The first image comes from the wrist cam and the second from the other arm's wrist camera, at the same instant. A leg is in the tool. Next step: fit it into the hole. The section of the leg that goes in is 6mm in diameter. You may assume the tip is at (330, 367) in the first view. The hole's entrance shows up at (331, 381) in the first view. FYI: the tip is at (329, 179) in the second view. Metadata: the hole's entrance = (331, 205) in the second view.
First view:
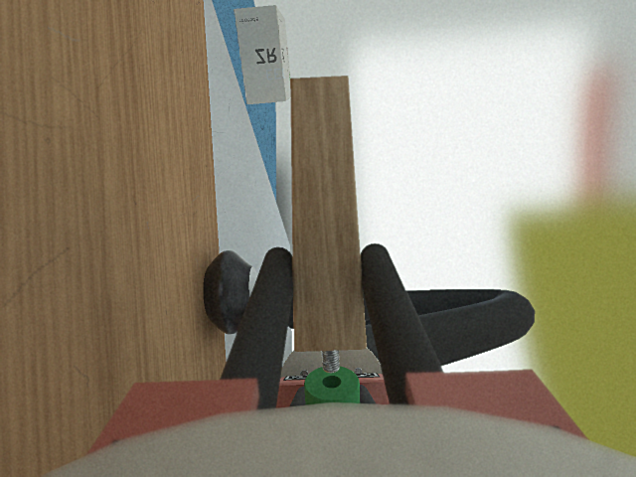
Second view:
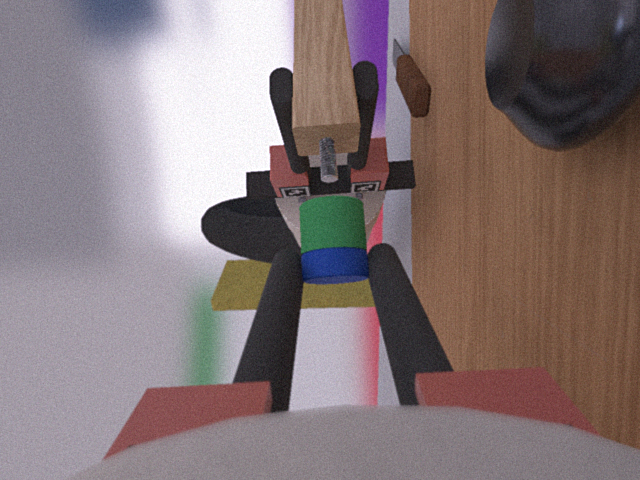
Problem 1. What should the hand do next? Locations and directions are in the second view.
Shift the leg 8 mm closer to the camera. Then slide it straight in.
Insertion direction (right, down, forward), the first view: [0.04, 0.95, 0.32]
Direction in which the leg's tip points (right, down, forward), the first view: [0.04, 0.95, 0.32]
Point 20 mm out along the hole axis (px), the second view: (327, 147)
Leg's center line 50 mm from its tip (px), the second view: (321, 53)
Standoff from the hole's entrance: 12 mm
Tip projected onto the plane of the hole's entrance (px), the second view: (331, 212)
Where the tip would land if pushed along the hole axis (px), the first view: (332, 396)
